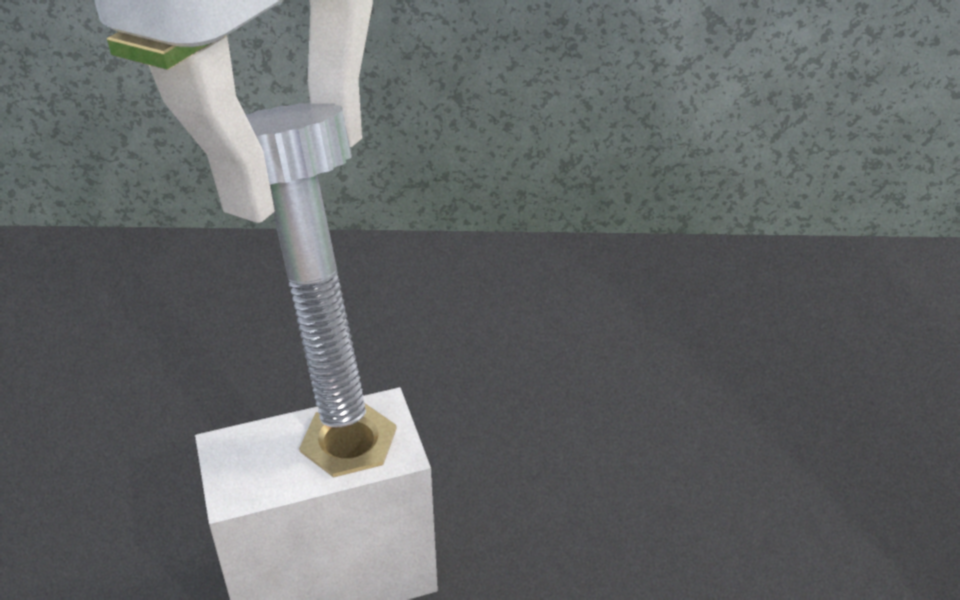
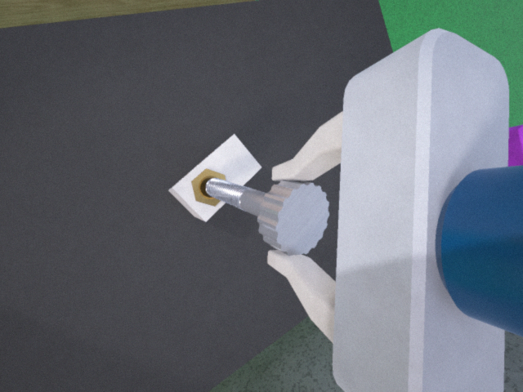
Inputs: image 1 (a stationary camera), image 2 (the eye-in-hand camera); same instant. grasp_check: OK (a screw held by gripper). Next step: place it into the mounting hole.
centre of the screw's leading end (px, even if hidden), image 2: [214, 187]
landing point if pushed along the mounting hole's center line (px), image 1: [345, 435]
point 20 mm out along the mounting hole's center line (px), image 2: [214, 186]
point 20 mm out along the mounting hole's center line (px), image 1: [344, 403]
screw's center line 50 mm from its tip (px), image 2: [239, 196]
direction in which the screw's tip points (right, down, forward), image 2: [-0.60, -0.19, 0.78]
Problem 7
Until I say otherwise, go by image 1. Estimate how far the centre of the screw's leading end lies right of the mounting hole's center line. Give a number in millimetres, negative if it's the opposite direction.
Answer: -1
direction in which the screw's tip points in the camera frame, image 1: [0.14, 0.91, 0.39]
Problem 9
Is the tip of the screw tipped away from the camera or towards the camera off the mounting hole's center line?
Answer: towards
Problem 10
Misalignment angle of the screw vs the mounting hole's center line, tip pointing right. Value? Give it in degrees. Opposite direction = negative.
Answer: 4.3
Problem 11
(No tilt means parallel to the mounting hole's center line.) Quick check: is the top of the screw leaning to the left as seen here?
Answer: Yes.
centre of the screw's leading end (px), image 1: [343, 415]
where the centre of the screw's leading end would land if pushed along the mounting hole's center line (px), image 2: [211, 187]
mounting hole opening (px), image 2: [210, 187]
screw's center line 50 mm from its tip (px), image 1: [319, 307]
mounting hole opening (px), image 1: [348, 436]
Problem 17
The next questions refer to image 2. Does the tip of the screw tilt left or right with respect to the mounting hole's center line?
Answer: left
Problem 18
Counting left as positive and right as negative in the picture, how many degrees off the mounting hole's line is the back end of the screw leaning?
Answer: -13.9°
